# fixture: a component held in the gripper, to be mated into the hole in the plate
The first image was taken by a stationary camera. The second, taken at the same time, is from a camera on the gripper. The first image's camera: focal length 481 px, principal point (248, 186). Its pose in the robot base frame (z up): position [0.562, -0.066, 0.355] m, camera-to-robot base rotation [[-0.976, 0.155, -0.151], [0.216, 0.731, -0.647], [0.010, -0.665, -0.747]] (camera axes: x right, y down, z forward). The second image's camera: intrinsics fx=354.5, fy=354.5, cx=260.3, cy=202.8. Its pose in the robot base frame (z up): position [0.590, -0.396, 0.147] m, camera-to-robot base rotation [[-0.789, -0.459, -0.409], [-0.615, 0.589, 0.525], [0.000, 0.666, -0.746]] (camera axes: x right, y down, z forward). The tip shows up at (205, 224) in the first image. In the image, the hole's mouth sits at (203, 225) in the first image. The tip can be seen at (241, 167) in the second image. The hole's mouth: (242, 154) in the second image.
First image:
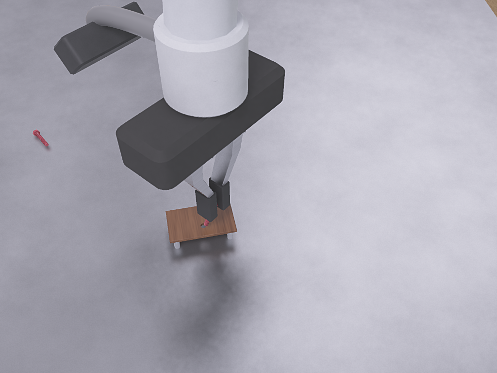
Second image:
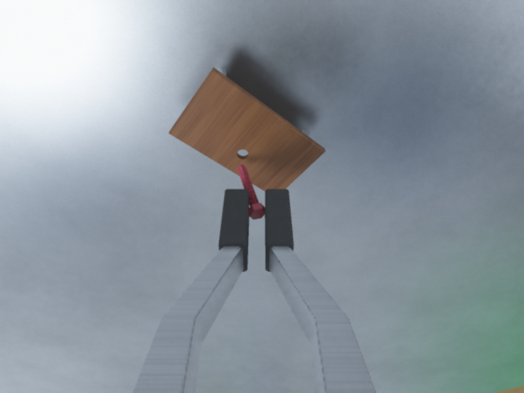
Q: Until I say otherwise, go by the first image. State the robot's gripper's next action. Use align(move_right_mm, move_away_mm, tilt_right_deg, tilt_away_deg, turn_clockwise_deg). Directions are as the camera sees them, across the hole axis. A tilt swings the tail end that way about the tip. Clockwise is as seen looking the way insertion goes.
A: align(-2.1, 3.0, -18, -4, 0)
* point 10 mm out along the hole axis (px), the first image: (202, 218)
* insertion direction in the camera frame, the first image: [-0.01, 0.66, 0.75]
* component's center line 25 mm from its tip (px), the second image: (256, 211)
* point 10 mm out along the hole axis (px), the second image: (241, 167)
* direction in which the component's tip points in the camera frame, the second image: [-0.27, -0.74, 0.61]
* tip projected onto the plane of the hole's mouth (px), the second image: (242, 161)
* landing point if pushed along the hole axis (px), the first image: (206, 228)
